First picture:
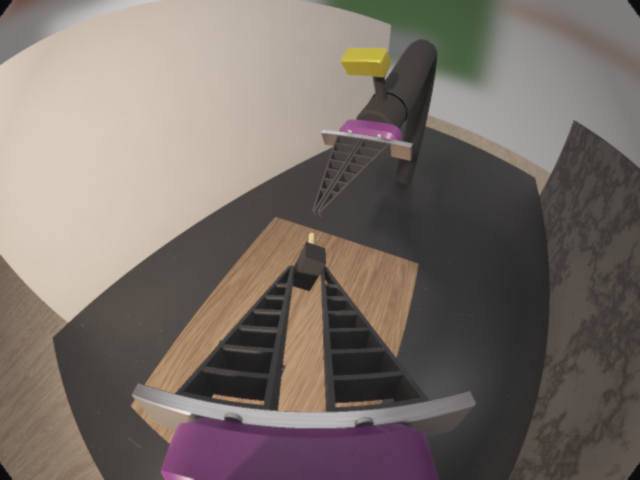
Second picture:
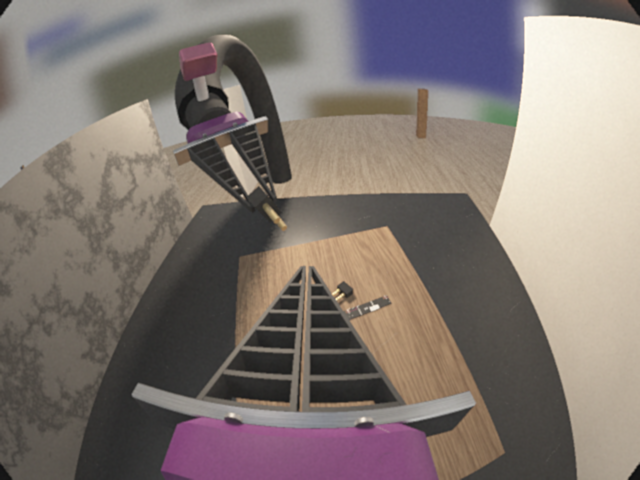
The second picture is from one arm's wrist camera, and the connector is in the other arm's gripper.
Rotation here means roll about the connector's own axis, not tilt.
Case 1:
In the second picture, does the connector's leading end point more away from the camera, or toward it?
Toward
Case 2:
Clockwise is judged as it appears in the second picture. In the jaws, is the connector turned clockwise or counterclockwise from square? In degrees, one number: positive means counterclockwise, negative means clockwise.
+23
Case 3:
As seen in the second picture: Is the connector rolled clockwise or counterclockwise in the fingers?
Counterclockwise
